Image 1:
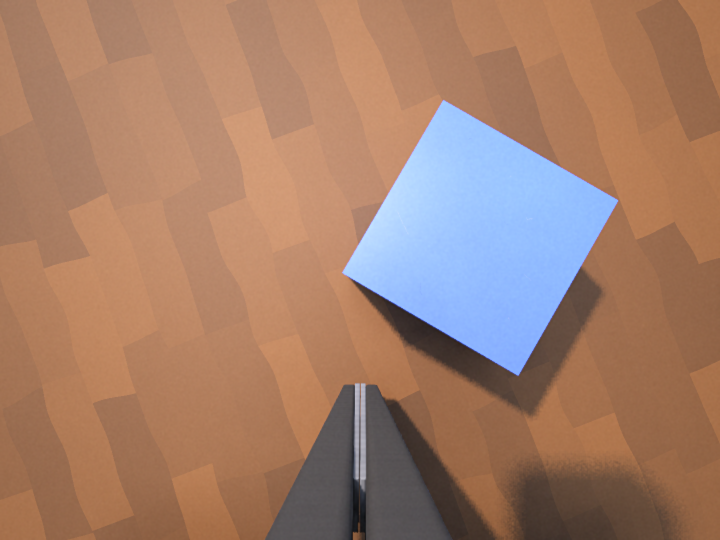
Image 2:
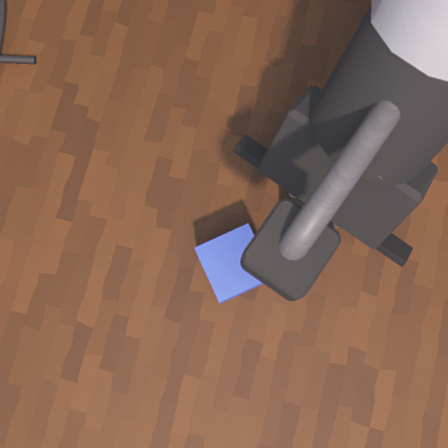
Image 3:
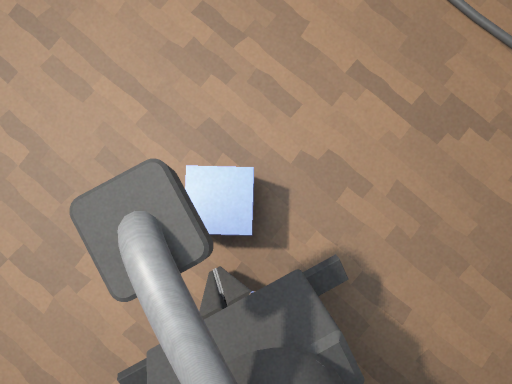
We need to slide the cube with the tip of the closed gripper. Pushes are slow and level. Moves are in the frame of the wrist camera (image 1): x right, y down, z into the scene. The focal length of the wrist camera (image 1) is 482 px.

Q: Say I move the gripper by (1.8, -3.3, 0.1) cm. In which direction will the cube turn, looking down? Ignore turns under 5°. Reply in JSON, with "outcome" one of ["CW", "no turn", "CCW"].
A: {"outcome": "no turn"}

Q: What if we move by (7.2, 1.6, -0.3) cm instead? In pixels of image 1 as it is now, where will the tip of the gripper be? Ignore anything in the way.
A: (643, 473)

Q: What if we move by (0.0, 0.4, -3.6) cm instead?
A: (360, 485)
